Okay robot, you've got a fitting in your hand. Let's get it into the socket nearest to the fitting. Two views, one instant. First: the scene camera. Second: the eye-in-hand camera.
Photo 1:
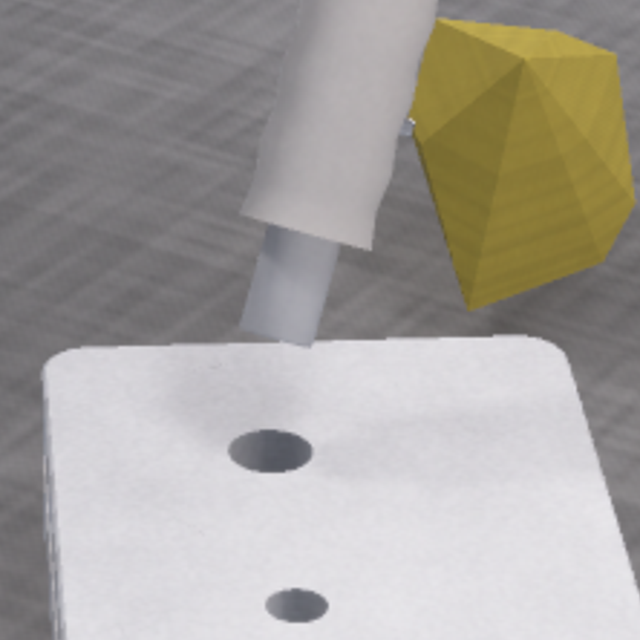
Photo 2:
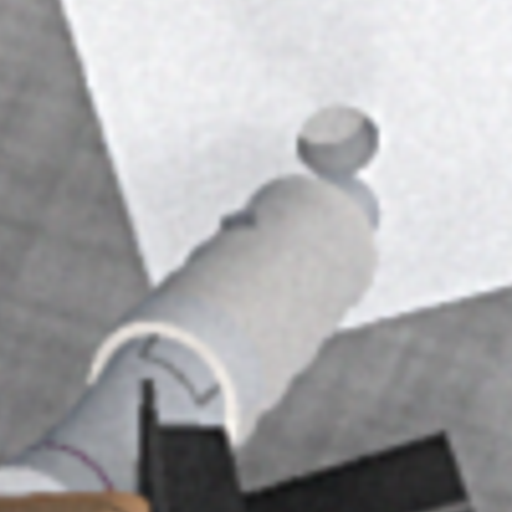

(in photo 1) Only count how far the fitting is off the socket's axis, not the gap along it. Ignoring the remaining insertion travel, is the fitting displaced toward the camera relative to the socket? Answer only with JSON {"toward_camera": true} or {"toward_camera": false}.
{"toward_camera": false}
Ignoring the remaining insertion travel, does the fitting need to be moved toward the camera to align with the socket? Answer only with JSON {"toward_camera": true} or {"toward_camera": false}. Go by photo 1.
{"toward_camera": true}
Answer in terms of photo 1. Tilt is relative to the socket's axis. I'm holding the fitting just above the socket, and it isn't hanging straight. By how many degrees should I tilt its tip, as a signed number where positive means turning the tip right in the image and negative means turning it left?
14°
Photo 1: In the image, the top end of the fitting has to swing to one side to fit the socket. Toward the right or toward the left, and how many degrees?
Toward the left, 14°
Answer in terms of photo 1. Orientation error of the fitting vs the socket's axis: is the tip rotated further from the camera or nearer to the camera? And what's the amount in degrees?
27 degrees nearer
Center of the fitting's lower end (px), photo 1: (275, 338)
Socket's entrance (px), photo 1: (270, 451)
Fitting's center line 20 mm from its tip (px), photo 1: (334, 127)
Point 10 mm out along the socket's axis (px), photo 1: (272, 357)
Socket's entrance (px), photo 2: (337, 141)
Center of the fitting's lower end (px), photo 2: (344, 206)
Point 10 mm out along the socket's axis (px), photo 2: (356, 198)
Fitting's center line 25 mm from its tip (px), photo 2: (245, 311)
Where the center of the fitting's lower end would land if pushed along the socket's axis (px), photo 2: (323, 142)
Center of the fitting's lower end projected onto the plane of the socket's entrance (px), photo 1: (273, 443)
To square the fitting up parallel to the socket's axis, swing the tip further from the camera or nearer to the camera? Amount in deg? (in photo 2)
20 degrees nearer
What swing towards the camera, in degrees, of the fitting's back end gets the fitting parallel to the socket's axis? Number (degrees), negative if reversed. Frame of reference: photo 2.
-20
